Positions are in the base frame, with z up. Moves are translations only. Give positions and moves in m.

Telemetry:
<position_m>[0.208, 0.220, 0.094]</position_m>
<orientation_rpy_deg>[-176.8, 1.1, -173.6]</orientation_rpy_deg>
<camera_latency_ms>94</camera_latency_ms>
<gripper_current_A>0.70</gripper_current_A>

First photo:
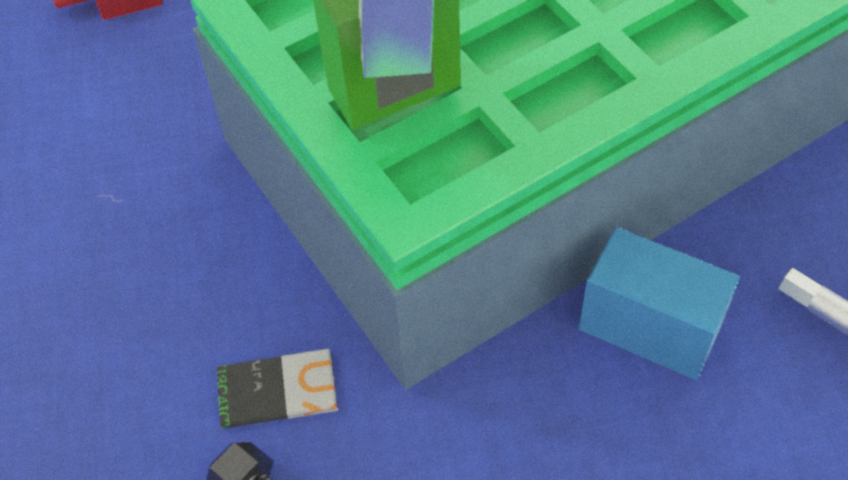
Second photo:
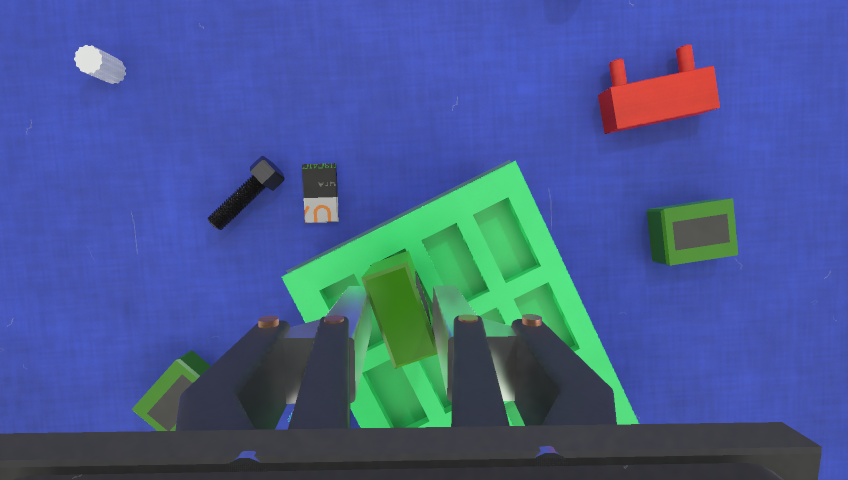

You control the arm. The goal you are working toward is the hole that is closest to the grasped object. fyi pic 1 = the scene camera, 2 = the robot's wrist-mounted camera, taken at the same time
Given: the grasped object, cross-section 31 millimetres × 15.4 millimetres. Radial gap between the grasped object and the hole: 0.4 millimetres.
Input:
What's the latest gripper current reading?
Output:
0.70 A
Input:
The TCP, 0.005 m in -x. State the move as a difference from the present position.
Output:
[-0.005, 0.000, 0.000]
